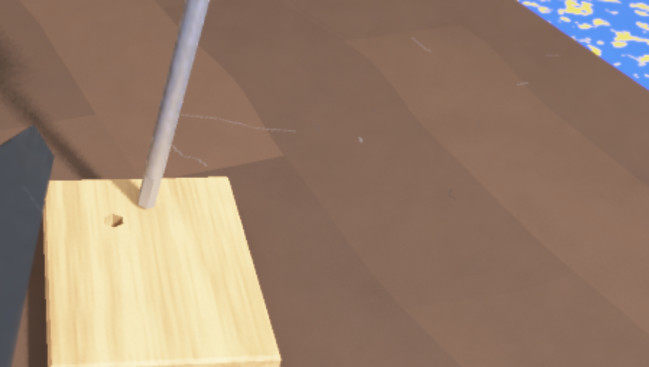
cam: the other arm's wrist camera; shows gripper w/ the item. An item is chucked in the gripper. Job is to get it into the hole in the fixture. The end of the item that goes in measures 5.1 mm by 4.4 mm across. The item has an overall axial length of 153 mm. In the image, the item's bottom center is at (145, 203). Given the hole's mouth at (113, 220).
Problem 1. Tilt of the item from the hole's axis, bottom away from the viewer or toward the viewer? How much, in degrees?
toward, 0.7 degrees
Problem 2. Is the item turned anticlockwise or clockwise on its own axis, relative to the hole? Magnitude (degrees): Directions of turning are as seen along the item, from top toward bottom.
Can't tell exactly from this view: probably between 26.0 degrees clockwise and 2.0 degrees anticlockwise. I'd look again from closer, or from another side.
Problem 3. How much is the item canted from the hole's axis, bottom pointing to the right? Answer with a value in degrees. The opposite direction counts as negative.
-8.5
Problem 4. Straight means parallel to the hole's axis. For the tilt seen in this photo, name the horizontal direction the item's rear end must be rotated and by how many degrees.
Left, 8.5°
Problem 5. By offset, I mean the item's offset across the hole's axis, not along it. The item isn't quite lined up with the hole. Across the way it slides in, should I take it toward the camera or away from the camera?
toward
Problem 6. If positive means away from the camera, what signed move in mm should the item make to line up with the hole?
-7.1 mm
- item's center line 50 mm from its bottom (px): (190, 27)
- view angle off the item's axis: 53.8 degrees
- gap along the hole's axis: 0.4 mm
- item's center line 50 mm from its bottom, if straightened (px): (157, 24)
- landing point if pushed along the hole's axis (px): (145, 205)
